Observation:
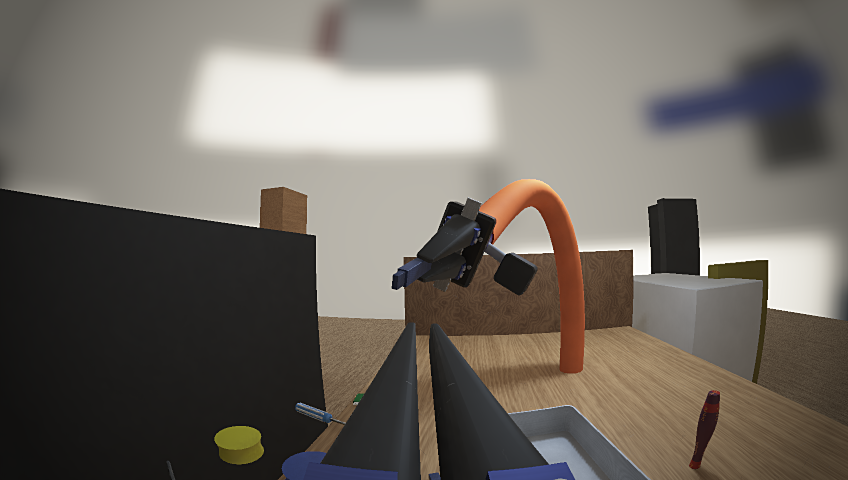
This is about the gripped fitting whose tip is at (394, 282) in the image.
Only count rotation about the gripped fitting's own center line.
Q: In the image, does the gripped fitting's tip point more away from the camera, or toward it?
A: Toward
